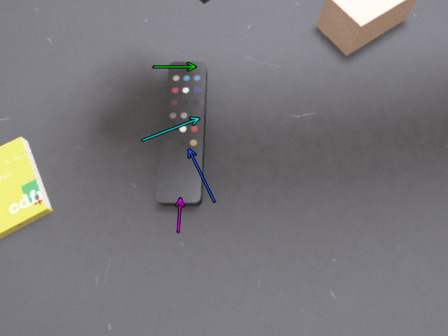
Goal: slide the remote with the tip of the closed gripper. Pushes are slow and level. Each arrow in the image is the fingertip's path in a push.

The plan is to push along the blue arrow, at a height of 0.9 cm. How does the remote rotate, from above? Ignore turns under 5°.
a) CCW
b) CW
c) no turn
b
